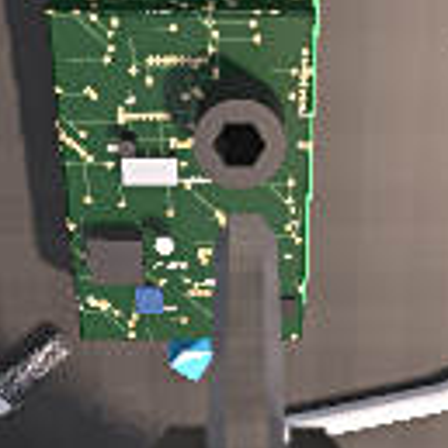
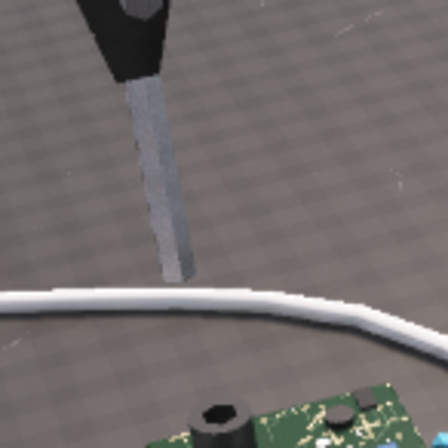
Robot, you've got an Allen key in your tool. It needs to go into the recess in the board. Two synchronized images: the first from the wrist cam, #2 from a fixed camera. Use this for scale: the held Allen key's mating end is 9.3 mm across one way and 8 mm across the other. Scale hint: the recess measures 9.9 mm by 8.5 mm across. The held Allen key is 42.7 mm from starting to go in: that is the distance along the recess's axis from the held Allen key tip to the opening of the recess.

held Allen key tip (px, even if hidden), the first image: (245, 237)
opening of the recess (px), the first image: (239, 145)
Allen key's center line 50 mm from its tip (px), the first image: (246, 434)
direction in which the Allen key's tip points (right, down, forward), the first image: [0.00, -0.65, 0.76]
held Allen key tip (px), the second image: (179, 275)
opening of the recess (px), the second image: (219, 414)
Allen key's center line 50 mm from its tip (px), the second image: (144, 93)
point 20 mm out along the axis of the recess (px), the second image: (208, 350)
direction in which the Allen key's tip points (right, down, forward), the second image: [0.13, 0.84, 0.53]
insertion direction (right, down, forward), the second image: [0.12, 0.84, 0.53]
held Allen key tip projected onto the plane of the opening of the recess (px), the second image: (204, 415)
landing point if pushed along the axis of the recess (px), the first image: (245, 124)

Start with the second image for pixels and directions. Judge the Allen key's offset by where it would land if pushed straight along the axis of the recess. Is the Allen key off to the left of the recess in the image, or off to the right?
It's off to the left.

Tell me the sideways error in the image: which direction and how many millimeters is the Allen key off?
Left, 3.9 mm

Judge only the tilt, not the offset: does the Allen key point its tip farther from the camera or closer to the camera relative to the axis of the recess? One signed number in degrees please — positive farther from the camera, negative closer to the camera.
0

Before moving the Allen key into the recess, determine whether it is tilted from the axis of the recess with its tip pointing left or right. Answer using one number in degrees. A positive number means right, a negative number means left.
1

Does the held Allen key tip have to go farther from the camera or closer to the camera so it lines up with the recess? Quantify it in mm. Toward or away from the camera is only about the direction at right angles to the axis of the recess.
closer, 0.7 mm

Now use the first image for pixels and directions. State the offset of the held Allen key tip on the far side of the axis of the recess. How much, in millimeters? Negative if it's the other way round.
-3.8

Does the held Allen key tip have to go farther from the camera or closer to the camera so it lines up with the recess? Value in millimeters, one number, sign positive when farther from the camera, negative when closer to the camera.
3.8

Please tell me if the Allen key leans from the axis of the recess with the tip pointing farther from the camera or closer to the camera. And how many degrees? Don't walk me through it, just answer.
farther, 1°
